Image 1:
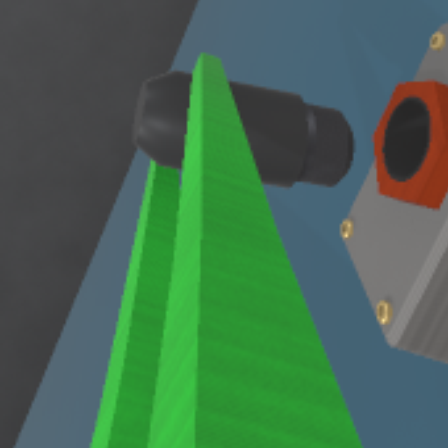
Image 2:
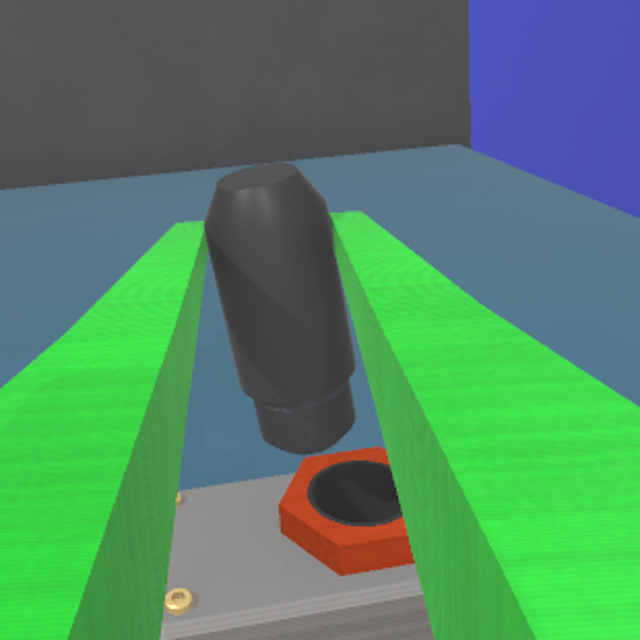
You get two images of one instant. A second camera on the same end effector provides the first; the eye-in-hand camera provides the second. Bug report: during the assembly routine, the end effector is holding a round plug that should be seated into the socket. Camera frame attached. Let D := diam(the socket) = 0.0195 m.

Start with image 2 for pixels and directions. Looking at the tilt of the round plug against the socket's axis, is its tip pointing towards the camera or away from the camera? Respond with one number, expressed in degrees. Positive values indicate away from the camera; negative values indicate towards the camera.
3
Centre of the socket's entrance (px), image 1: (405, 137)
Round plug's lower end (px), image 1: (342, 149)
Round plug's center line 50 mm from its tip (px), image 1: (152, 114)
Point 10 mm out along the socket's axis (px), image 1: (370, 125)
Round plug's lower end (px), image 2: (310, 433)
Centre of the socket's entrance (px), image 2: (361, 491)
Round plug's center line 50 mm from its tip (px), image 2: (260, 192)
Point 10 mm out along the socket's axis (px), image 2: (358, 445)
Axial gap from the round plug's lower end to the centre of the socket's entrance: 13 mm
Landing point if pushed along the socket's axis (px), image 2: (313, 493)
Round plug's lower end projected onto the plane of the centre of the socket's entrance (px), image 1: (388, 164)

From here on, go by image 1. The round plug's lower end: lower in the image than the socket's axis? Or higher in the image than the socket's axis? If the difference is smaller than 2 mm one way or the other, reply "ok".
Lower

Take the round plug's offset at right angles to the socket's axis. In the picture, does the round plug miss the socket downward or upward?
It misses downward in the picture.
